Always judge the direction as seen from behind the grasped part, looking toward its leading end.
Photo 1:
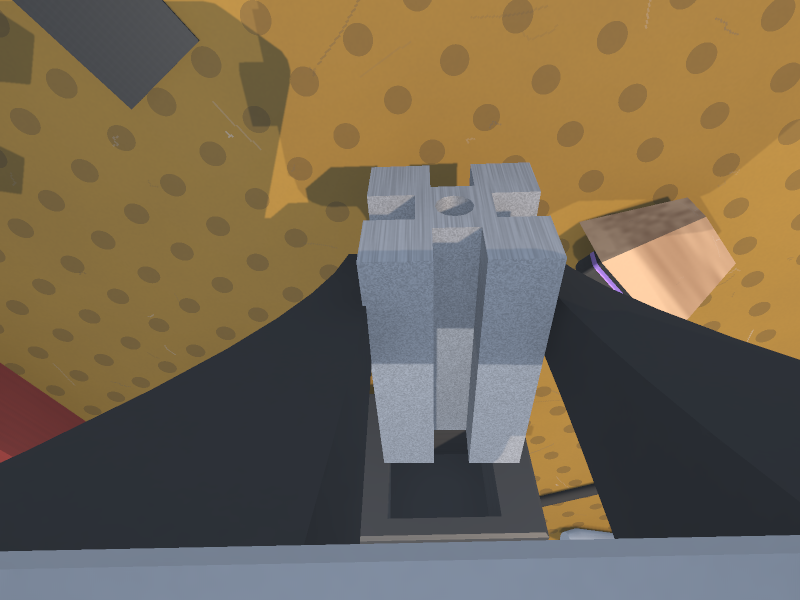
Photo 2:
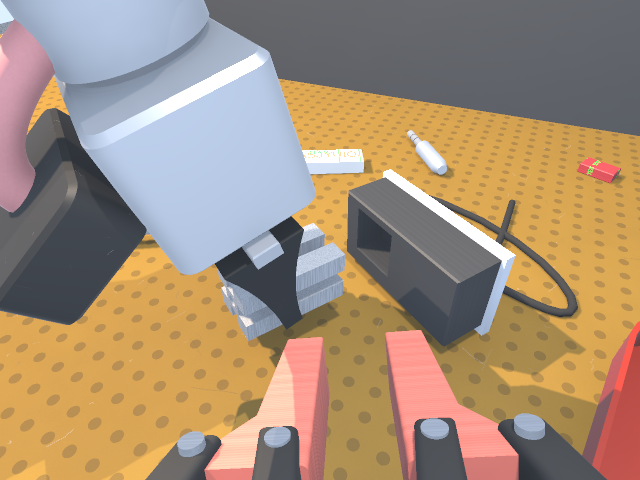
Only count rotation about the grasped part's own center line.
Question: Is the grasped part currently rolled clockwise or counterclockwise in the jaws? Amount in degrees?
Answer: Clockwise, 2°
